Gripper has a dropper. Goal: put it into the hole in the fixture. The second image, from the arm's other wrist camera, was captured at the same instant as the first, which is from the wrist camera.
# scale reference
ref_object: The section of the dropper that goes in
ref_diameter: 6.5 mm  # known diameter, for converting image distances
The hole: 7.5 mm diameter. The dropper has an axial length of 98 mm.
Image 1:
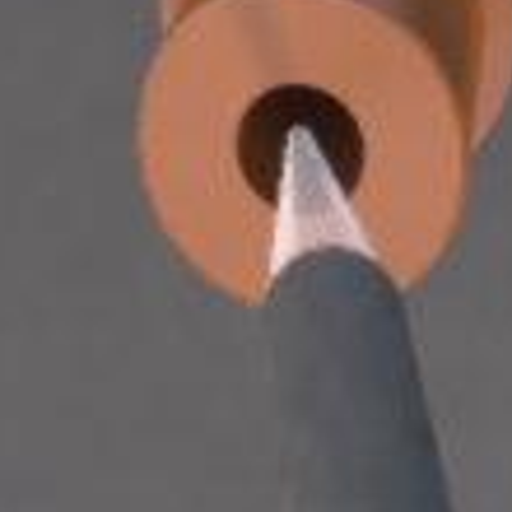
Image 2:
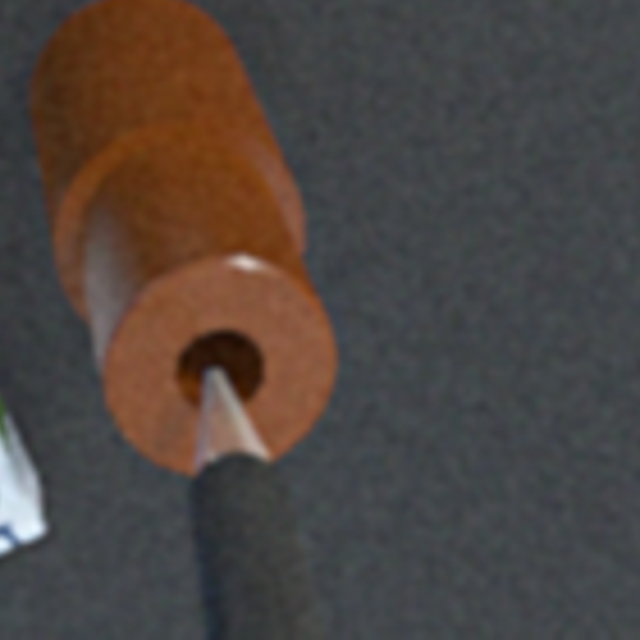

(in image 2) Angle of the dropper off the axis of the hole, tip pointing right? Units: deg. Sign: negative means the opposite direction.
2
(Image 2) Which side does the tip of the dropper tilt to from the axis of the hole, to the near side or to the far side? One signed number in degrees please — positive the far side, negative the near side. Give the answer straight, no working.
11
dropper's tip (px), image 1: (299, 139)
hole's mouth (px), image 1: (300, 149)
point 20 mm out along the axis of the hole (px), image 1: (254, 311)
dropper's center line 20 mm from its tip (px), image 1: (331, 311)
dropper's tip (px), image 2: (213, 377)
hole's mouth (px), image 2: (220, 370)
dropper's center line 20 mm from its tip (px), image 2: (237, 496)
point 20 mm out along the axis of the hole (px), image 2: (270, 534)
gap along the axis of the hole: 0.3 mm
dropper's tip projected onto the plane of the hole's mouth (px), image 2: (213, 375)
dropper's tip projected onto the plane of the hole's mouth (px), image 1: (300, 137)
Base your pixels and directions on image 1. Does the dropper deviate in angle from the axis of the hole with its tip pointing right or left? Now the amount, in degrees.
11° left
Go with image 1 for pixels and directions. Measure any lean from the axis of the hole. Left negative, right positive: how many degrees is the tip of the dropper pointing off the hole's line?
-11°
